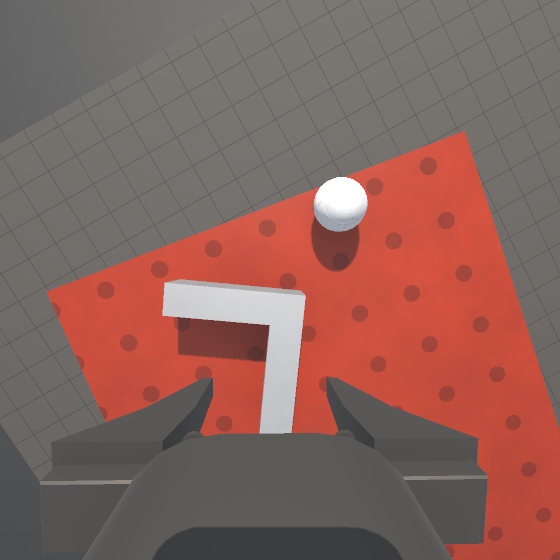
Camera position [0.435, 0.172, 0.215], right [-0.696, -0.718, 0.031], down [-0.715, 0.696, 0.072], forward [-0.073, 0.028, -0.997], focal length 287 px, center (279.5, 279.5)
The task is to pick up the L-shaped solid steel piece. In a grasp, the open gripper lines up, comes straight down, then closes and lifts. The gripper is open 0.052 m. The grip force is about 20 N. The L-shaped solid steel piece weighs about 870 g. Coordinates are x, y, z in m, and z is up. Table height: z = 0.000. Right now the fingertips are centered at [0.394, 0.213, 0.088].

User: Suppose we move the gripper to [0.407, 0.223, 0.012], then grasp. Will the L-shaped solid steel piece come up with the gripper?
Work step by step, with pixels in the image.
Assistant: Open fingertips: [211, 336] and [283, 336]
Their height above the table: 0.012 m
Way in: a finger hits the L-shaped solid steel piece at [285, 339].
Answer: No.
